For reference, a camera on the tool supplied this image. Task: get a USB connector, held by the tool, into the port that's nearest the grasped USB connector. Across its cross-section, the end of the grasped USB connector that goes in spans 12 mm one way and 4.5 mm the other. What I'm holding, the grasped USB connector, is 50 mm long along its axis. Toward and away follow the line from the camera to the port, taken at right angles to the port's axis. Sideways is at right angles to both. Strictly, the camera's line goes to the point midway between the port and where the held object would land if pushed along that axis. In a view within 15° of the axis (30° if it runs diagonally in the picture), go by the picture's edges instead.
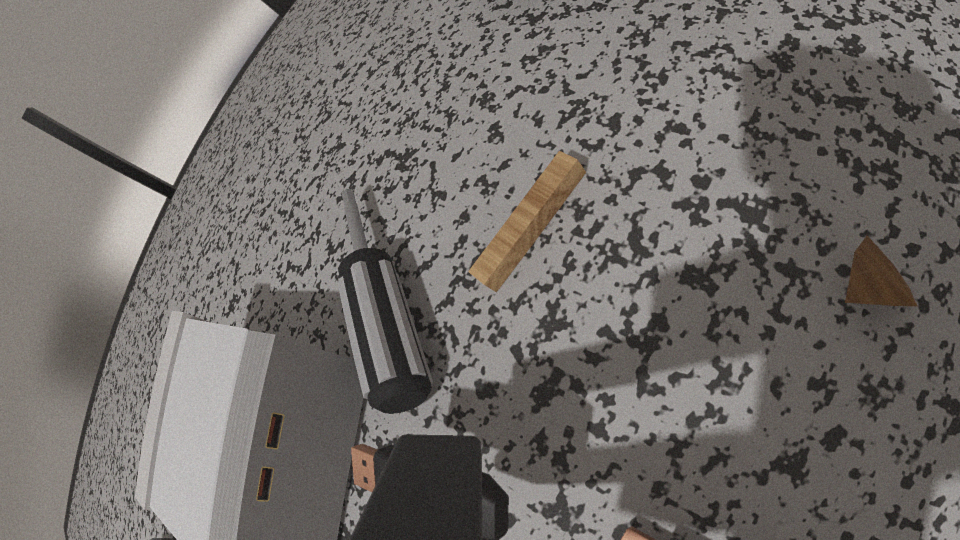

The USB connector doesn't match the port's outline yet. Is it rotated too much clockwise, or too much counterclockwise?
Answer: It's rotated too much counterclockwise.
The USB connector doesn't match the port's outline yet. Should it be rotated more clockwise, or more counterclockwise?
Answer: It should be rotated more clockwise.
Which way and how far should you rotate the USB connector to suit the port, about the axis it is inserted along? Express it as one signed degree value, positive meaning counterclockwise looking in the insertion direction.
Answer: -21°
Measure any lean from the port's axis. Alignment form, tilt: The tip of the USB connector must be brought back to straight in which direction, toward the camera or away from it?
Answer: The tip must be brought back 2° toward the camera.
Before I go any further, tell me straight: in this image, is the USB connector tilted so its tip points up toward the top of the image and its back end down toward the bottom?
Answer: Yes
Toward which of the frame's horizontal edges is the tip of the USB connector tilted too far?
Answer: Toward the top edge
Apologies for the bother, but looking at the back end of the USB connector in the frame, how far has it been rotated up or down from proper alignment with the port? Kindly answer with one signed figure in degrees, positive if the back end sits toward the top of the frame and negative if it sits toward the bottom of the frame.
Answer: -2°
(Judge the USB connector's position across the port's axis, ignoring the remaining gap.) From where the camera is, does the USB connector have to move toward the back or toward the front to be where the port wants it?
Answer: front
